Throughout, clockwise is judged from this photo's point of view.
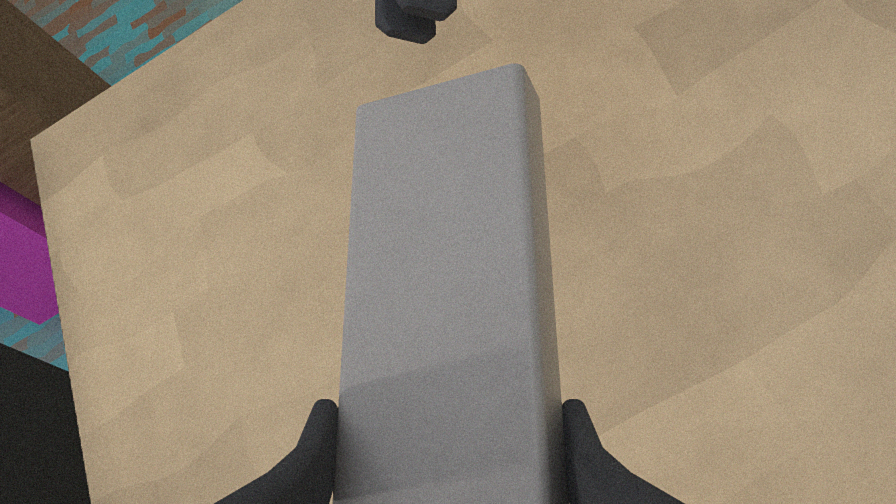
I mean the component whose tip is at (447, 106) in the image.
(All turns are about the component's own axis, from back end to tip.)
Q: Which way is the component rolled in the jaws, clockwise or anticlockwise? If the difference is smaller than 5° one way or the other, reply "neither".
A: anticlockwise
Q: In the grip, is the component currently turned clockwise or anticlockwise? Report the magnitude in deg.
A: anticlockwise, 22°
